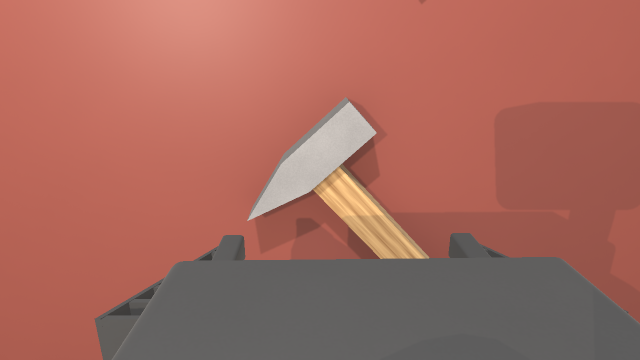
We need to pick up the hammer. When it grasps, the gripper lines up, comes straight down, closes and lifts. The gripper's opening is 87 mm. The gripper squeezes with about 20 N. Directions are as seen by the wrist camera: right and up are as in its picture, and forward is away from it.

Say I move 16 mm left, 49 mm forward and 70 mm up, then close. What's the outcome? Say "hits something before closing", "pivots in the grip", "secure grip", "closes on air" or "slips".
slips

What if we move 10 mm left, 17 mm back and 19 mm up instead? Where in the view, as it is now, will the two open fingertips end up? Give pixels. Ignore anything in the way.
[210, 203] and [437, 201]

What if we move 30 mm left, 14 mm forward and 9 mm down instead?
[184, 261] and [373, 259]
